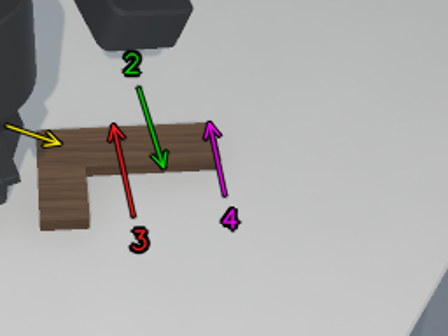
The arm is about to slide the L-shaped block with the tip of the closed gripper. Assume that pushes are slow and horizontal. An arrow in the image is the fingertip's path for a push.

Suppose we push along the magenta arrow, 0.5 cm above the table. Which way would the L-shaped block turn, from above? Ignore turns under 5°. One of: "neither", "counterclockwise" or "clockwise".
counterclockwise
